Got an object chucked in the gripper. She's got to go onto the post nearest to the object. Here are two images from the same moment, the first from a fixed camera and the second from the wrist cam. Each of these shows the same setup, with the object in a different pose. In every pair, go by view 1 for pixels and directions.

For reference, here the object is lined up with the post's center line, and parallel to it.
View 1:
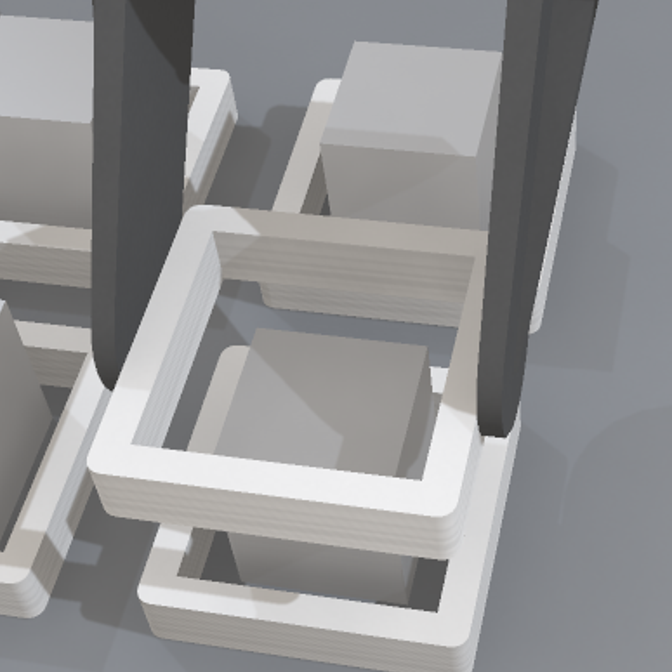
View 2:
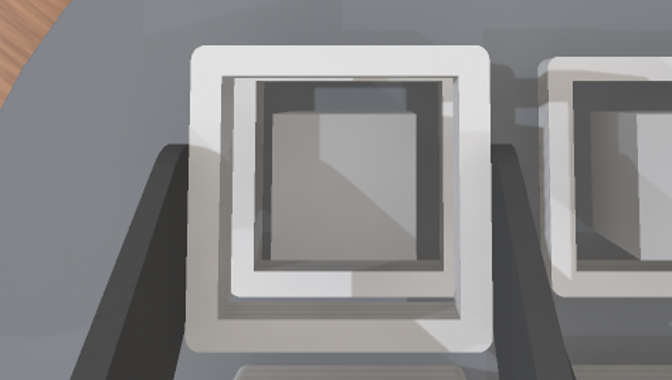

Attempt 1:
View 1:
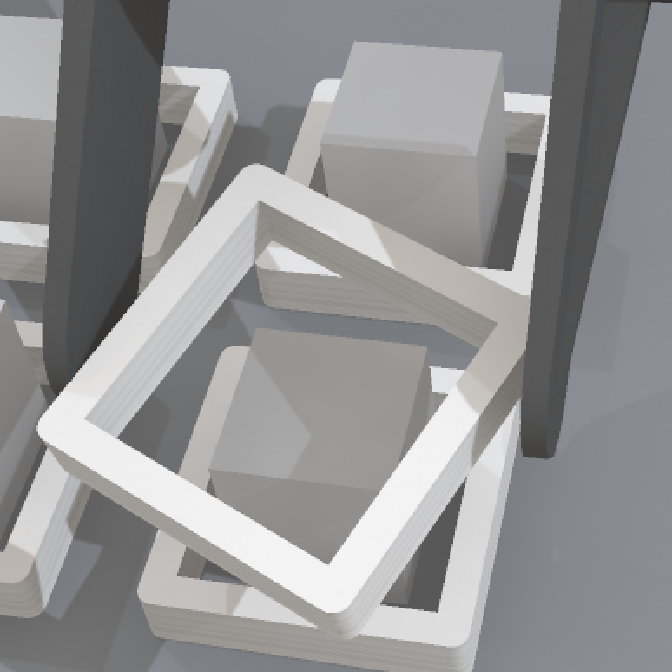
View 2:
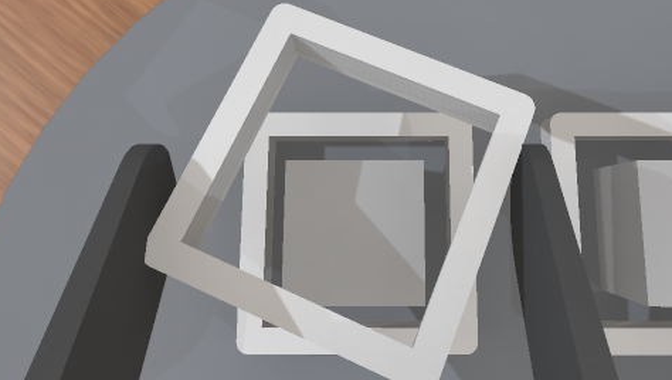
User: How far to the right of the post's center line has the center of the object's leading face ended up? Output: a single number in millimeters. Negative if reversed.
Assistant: -2.1

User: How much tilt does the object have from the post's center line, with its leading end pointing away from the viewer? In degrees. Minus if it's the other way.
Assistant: 10

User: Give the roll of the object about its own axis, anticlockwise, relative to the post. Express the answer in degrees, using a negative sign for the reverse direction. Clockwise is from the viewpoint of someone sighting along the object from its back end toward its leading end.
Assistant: -23

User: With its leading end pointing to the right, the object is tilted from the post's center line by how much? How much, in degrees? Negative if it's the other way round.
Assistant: 4

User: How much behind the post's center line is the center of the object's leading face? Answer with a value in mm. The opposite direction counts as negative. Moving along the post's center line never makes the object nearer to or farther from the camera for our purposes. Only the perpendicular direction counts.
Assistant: -6.3

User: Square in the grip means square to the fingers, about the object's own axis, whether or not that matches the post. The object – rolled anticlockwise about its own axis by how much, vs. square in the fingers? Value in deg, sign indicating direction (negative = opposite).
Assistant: -23
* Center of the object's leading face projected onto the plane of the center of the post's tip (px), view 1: (312,446)
